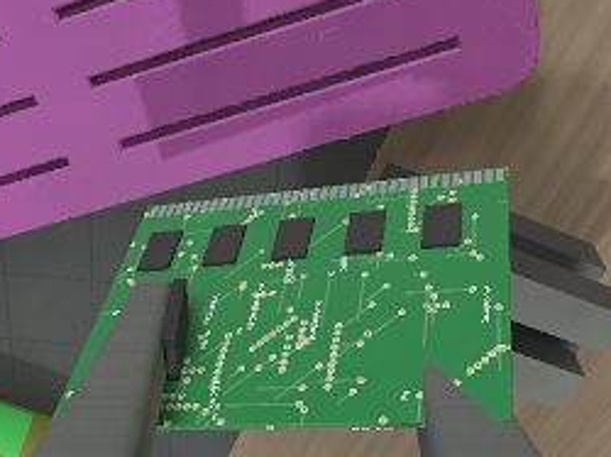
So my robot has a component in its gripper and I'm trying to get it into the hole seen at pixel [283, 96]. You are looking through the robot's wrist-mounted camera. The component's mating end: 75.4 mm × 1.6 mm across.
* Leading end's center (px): (315,190)
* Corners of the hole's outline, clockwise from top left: (122,140), (451,39), (454,50), (127,149)
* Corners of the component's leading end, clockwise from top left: (155,205), (498,167), (499,173), (158,210)
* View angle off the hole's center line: 24°
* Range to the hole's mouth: 17.9 cm
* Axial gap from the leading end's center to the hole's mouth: 20.3 mm
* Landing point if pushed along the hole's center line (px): (312,144)
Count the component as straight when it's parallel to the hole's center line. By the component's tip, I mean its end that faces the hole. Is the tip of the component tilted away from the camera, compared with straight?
No
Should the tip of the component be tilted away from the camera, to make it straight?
Yes
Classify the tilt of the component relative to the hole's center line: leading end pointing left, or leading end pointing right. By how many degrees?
11° right
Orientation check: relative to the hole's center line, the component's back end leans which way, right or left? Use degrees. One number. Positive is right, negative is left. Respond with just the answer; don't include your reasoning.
-11
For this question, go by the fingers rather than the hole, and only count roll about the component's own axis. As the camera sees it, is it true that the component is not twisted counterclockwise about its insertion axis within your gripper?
No
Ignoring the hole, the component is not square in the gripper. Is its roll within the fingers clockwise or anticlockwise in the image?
Anticlockwise
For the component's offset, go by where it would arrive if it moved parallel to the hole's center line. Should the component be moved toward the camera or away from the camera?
toward the camera
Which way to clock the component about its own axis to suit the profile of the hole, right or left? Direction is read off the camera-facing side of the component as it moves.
Left
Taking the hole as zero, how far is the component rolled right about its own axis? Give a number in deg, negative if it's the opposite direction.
2
